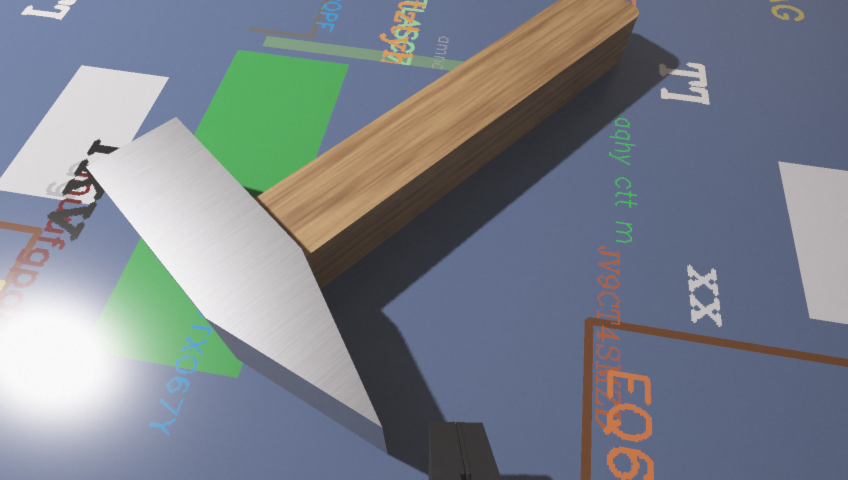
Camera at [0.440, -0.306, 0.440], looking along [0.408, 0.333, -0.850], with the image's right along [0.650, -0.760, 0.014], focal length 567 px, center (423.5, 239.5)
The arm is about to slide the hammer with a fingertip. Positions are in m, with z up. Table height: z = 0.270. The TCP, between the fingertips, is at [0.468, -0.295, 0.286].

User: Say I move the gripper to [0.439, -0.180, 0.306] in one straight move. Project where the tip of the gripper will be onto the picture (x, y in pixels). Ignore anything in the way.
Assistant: [66, 240]

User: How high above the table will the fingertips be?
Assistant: 0.036 m

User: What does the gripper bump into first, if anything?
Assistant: The hammer
